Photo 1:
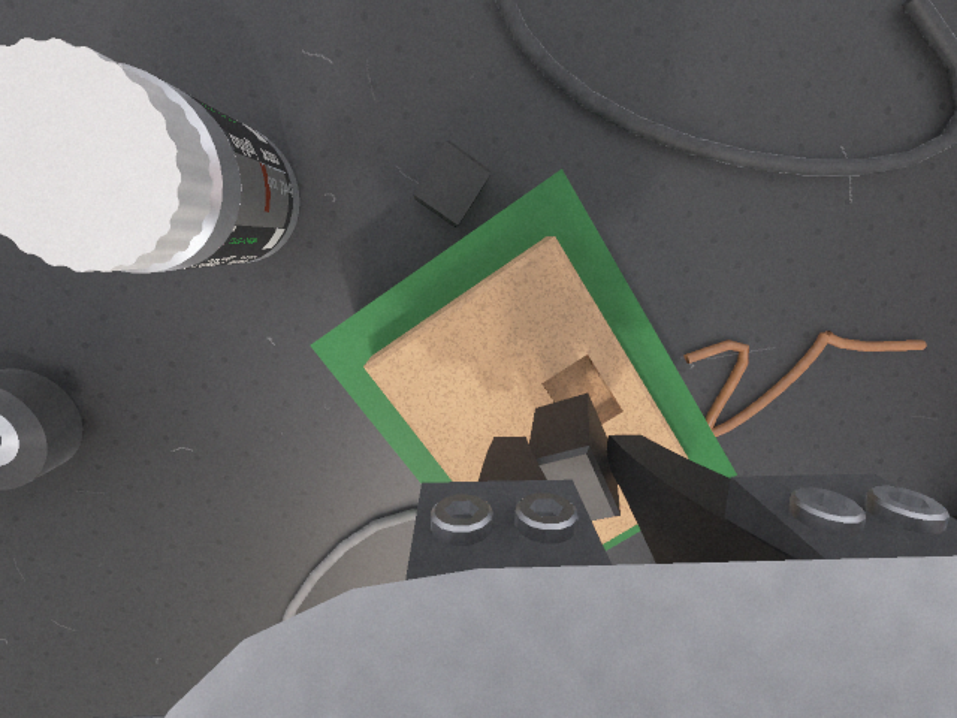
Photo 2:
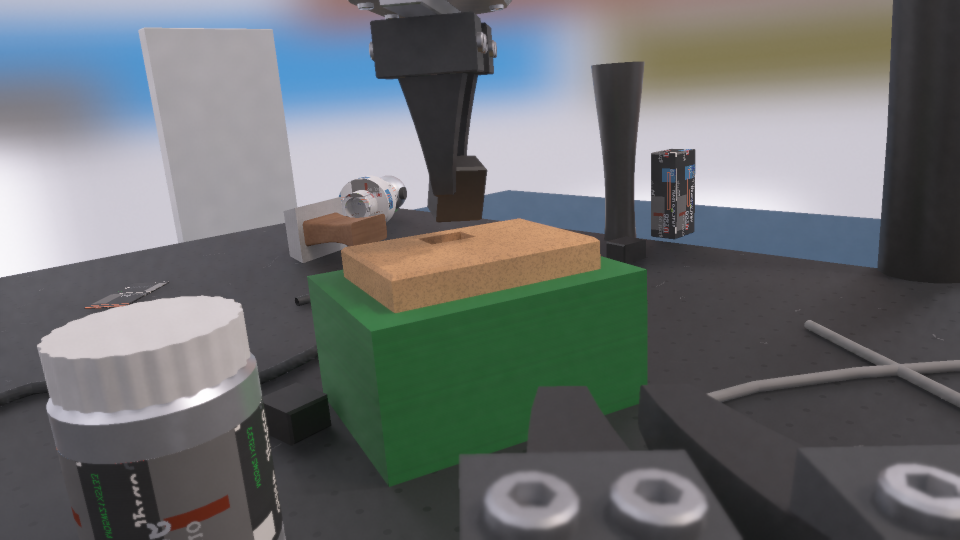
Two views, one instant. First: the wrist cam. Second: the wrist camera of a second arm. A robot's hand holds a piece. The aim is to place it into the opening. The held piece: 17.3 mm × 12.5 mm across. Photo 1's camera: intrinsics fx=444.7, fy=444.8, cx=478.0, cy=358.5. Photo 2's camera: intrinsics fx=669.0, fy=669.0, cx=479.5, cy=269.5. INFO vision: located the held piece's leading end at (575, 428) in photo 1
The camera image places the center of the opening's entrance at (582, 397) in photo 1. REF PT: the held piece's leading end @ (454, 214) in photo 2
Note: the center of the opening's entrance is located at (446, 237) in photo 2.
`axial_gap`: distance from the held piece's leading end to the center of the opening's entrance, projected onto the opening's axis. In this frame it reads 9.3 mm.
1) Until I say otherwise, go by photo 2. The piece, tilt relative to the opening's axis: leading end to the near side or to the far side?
Far side
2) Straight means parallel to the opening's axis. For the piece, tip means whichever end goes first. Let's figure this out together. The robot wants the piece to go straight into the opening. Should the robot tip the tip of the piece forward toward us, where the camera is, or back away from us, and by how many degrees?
Forward toward us, 16 degrees.
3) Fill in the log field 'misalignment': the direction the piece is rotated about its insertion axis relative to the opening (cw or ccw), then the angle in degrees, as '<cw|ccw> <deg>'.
cw 9
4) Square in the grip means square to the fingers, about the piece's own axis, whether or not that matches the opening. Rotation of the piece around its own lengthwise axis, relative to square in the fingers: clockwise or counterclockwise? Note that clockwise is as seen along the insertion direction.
Counterclockwise
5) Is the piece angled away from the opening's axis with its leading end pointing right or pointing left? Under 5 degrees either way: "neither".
Left
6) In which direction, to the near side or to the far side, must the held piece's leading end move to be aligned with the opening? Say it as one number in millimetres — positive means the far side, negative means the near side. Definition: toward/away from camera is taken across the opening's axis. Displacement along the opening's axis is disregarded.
4.7
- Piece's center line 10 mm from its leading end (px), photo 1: (574, 456)
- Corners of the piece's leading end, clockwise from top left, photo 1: (540, 408), (585, 395), (608, 449), (565, 459)
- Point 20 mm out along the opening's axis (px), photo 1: (608, 431)
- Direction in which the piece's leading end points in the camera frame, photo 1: [0.20, -0.44, 0.88]
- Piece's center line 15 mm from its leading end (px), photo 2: (457, 176)
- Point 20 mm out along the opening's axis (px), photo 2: (442, 184)
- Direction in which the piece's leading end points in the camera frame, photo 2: [-0.10, 0.86, 0.50]
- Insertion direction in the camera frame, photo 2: [0.07, 0.96, 0.25]
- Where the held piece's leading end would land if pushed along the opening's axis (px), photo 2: (456, 239)
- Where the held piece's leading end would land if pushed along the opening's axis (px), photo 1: (565, 413)
